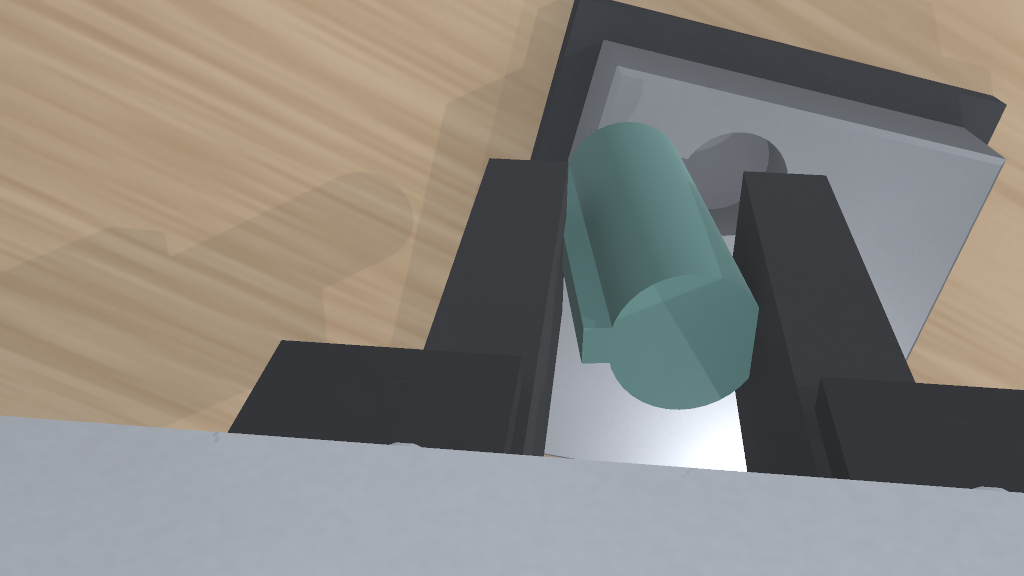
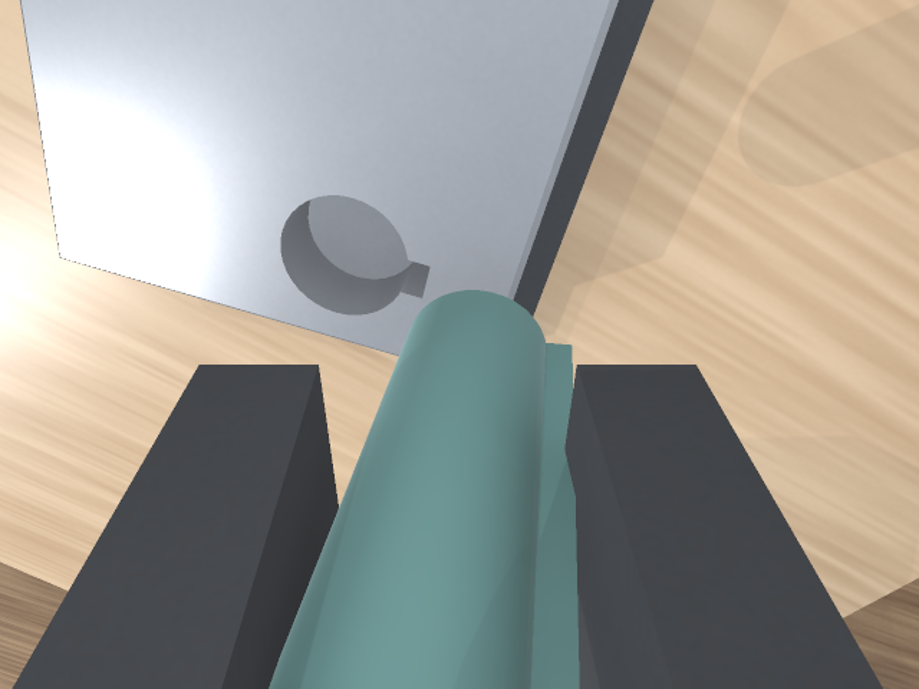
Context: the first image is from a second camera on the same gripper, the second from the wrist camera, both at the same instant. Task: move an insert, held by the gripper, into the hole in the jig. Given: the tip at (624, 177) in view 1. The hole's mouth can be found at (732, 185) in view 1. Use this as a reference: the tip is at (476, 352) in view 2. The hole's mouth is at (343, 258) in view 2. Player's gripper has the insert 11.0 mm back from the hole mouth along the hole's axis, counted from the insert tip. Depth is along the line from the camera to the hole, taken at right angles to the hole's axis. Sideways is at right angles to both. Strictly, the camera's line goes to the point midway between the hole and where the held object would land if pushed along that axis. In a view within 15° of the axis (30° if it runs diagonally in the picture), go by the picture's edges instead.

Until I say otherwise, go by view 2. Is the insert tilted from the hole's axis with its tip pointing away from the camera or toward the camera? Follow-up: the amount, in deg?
away, 1°
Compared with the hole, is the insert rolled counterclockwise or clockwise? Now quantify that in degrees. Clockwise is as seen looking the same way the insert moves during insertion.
counterclockwise, 13°
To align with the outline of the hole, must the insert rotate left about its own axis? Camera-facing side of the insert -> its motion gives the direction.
no
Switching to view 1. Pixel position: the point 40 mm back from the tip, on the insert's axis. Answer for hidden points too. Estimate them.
(674, 312)
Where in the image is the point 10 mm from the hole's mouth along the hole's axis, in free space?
(748, 209)
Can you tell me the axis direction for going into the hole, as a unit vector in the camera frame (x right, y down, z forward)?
[-0.05, -0.46, 0.88]
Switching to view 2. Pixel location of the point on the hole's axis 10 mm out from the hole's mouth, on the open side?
(319, 294)
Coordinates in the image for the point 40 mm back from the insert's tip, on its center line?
(409, 666)
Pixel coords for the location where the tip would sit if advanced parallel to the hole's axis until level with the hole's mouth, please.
(485, 307)
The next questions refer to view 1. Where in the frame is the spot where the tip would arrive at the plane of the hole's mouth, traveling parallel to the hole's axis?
(613, 151)
